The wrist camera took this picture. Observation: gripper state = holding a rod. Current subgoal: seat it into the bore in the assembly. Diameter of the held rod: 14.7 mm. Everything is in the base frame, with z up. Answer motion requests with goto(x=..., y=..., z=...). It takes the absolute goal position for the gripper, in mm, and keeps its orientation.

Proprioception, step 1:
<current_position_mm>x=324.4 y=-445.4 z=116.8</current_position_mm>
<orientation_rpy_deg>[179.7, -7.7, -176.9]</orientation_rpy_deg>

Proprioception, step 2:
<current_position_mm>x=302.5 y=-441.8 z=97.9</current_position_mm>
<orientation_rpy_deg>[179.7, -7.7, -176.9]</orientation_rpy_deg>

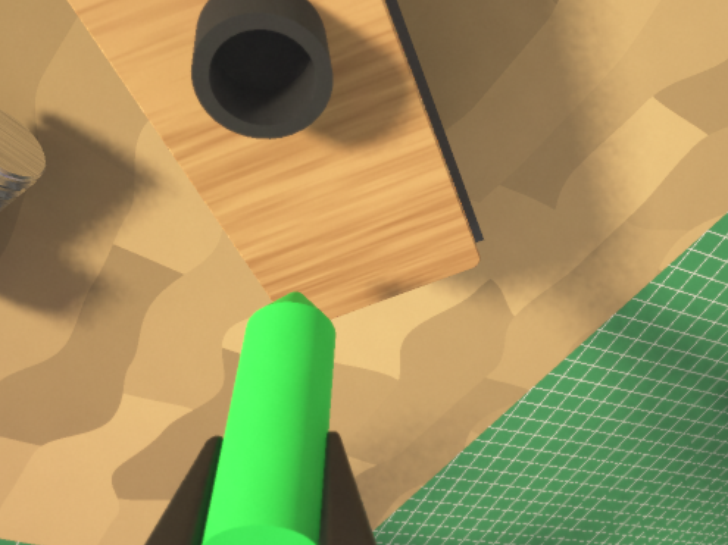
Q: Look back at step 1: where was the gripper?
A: x=324.4 y=-445.4 z=116.8
